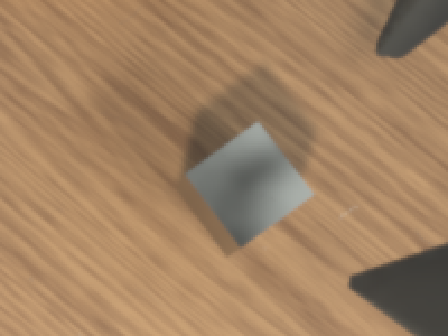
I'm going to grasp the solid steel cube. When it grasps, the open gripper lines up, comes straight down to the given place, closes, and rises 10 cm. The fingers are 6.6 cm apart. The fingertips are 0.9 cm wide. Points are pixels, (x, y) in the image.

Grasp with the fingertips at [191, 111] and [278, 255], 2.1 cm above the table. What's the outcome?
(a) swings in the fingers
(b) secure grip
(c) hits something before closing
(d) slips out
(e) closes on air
b
